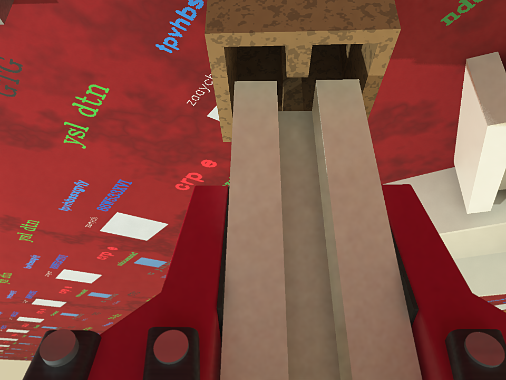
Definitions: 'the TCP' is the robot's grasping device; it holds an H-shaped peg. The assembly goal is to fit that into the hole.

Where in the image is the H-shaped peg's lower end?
[292, 123]
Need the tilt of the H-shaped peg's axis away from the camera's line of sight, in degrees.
47°
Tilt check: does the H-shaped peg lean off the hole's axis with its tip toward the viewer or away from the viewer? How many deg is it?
away, 7°
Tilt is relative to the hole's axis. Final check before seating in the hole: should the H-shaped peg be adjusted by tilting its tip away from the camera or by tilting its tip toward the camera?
It should be adjusted by tilting its tip 7° toward the camera.
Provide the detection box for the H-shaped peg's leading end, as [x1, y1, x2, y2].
[235, 79, 358, 158]
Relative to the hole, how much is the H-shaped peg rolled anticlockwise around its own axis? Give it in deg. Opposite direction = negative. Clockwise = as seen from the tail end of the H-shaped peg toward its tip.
0
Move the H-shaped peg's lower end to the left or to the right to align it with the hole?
right
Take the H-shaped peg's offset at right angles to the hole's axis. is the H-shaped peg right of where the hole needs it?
no
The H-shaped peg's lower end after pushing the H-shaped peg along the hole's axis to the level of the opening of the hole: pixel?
[292, 113]
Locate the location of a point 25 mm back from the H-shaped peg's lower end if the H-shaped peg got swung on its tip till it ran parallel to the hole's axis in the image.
[297, 212]
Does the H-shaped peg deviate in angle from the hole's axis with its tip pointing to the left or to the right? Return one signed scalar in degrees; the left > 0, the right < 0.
1
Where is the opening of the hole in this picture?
[295, 95]
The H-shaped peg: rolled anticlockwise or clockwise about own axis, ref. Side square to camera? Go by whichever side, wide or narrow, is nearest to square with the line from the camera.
clockwise
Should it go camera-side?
Yes.
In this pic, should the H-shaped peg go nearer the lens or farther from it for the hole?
Nearer
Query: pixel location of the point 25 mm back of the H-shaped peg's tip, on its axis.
[298, 205]
